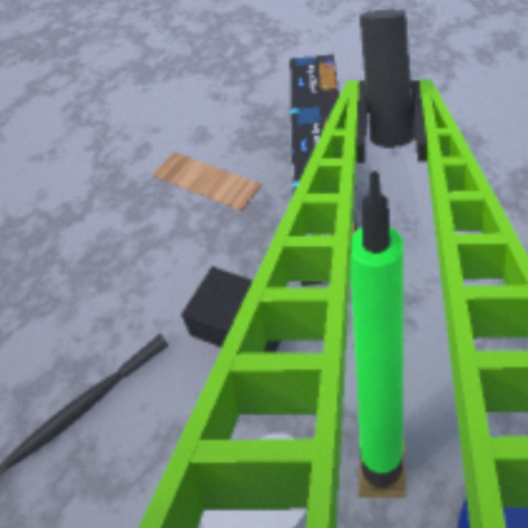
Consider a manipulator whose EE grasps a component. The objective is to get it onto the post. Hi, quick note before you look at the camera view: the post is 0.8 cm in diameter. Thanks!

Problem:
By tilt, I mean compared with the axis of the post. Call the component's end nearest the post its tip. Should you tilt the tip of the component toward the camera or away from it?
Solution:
away

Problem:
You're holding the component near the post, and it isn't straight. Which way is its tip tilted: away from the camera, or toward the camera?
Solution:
toward

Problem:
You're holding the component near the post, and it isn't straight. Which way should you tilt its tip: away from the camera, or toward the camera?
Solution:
away

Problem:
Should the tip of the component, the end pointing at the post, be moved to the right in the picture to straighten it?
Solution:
No

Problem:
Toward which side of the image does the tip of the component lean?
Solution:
Right

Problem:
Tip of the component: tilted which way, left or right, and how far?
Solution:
4° to the right

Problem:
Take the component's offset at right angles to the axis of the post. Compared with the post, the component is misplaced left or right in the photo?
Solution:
Right

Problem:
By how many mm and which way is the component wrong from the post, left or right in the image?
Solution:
5 mm right
